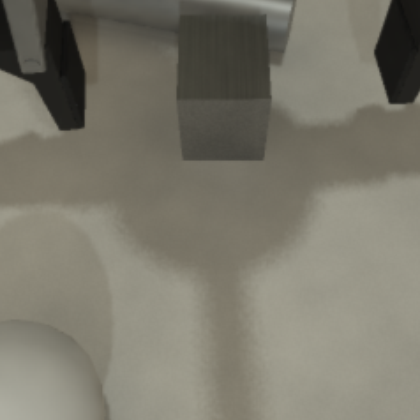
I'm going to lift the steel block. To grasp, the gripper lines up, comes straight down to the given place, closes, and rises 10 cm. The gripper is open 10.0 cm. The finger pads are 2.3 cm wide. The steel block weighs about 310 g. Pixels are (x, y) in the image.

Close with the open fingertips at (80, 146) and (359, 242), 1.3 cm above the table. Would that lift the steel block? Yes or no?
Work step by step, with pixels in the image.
Way in: clear.
Between the pads: nothing. They close 0.4 cm to the side of it.
Answer: No
